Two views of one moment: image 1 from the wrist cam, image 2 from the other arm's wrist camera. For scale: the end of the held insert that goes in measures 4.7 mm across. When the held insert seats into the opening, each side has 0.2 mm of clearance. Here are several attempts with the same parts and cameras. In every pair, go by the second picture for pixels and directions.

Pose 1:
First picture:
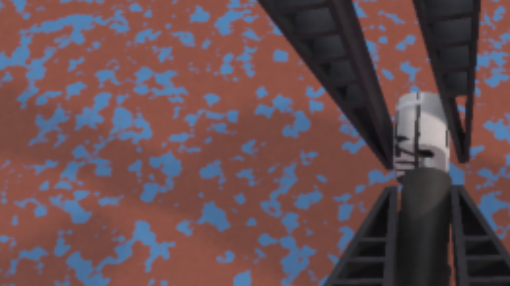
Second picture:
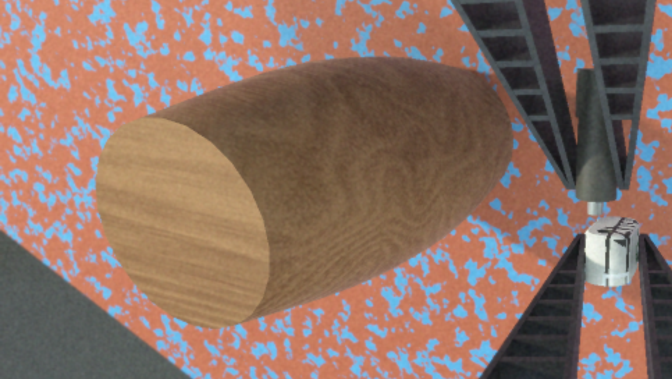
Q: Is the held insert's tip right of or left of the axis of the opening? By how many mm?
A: Left, 3 mm
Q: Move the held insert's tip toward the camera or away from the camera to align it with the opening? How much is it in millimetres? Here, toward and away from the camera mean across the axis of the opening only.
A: Away, 9 mm
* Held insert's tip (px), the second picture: (595, 213)

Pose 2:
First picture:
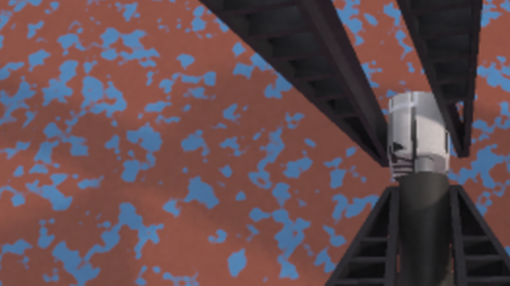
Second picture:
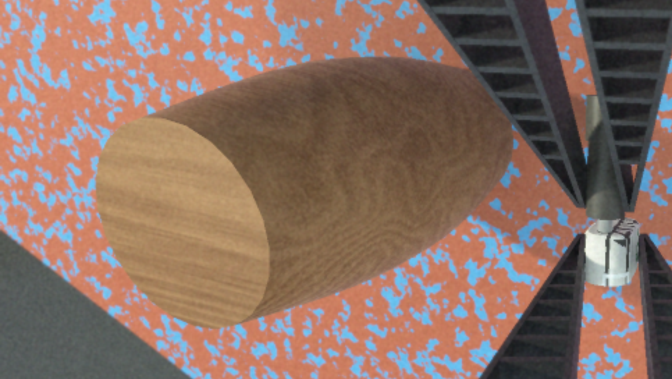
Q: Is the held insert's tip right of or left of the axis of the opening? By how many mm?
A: 0 mm
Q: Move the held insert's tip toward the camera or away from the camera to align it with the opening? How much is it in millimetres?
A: 0 mm
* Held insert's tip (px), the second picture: (605, 230)

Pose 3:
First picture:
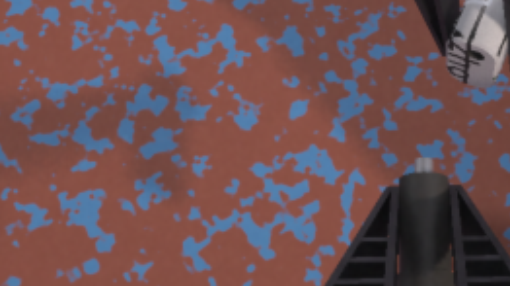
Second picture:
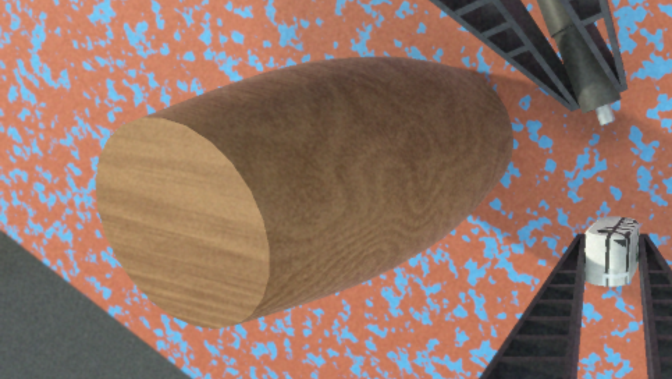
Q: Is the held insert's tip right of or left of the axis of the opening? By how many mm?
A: 0 mm
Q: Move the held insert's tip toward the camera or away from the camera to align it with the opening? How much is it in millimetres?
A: Away, 6 mm
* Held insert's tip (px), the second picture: (608, 122)
